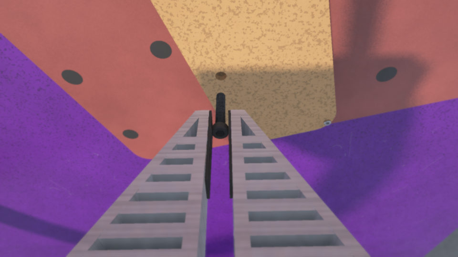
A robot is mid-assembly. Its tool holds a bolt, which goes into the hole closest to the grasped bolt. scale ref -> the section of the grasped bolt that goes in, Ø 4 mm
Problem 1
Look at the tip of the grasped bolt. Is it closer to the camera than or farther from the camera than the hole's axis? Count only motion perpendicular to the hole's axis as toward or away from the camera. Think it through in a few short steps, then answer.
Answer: Tip at (220, 96), hole at (220, 76)
Gap along the axis ≈ 17.7 mm
Pushed straight in, it lands at (221, 69)
Its miss has a component of 6.7 px closer to the camera
Scale that way ≈ 1.64 px/mm
Offset = 6.7 / 1.64 = 4.1 mm
Answer: closer
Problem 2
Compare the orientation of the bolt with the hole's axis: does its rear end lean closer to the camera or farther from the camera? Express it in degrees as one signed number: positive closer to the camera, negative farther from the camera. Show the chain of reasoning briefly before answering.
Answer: Tip at (220, 96)
20 mm back along its center line: (220, 126)
If it were straight, that would be at (220, 132)
The difference has a component of 5.6 px closer to the camera
At about 1.62 px/mm, that's 5.6 / 1.62 = 3.5 mm
Its rear end leans asin(3.5 / 20) = 10° that way, so its tip points farther from the camera
Answer: 10
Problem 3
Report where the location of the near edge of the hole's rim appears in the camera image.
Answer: (220, 71)
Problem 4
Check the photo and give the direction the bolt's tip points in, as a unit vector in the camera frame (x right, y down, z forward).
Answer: [-0.01, -0.66, 0.75]
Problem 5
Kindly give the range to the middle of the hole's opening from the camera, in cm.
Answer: 13.5 cm
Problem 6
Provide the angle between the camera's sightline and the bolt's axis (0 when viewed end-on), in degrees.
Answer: 35
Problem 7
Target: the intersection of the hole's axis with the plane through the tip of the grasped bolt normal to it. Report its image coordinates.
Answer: (220, 102)
